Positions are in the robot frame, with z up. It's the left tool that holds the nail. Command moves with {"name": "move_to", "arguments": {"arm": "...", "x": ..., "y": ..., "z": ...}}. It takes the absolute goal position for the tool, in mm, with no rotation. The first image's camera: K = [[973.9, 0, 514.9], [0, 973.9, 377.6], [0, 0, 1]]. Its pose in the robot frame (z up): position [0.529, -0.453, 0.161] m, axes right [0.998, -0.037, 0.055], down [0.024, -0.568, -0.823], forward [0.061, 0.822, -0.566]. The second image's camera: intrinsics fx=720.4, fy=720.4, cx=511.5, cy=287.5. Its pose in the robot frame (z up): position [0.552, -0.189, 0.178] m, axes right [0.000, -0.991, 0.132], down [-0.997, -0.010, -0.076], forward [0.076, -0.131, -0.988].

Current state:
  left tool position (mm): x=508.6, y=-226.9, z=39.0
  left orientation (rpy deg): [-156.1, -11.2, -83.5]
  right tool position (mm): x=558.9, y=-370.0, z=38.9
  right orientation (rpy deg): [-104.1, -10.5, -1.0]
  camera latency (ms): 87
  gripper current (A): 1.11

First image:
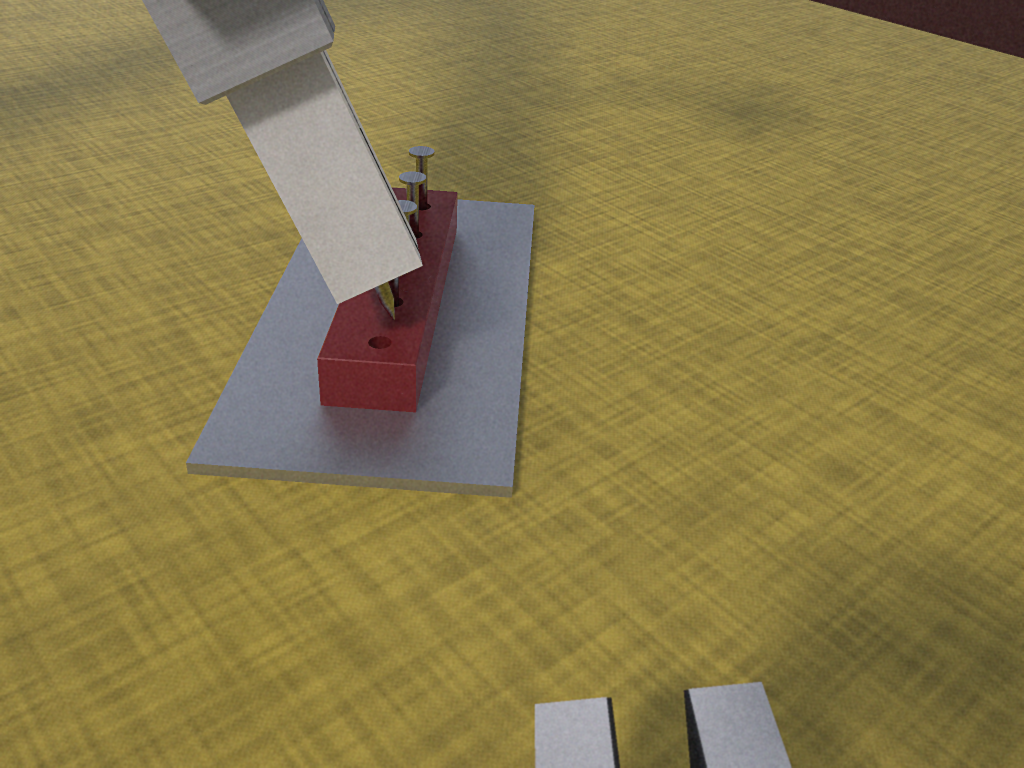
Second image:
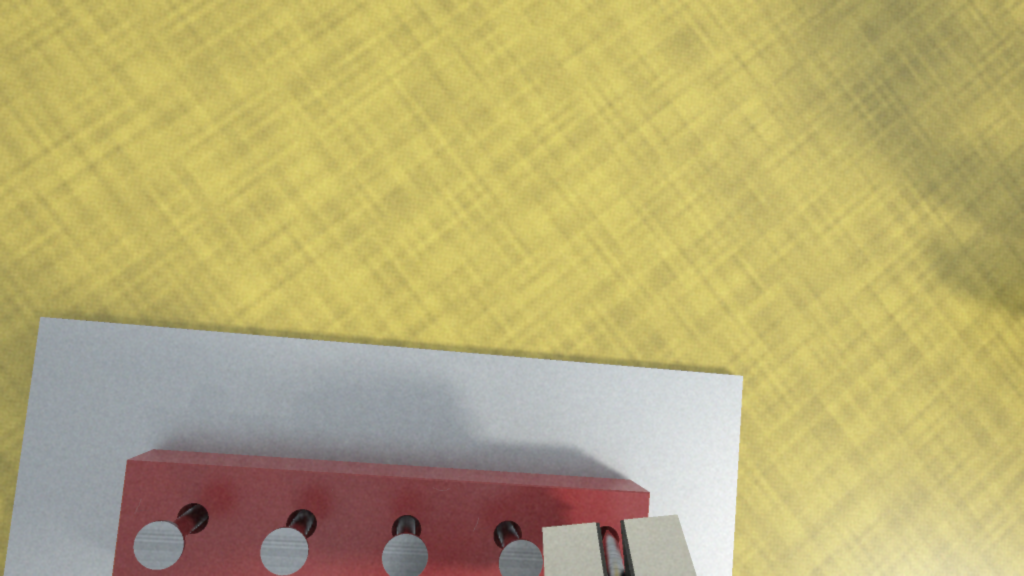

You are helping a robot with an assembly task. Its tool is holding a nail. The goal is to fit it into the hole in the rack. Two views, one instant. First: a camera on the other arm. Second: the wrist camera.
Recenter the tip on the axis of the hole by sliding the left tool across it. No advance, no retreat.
{"name": "move_to", "arguments": {"arm": "left", "x": 504.9, "y": -228.2, "z": 39.0}}

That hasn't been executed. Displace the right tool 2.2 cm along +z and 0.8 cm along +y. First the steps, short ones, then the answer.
Now at x=558.9, y=-370.0, z=38.9
Move by x=0.0, y=8.0, z=22.0
x: 558.9 + 0.0 = 558.9
y: -370.0 + 8.0 = -362.0
z: 38.9 + 22.0 = 60.9
=> {"name": "move_to", "arguments": {"arm": "right", "x": 558.9, "y": -362.0, "z": 60.9}}
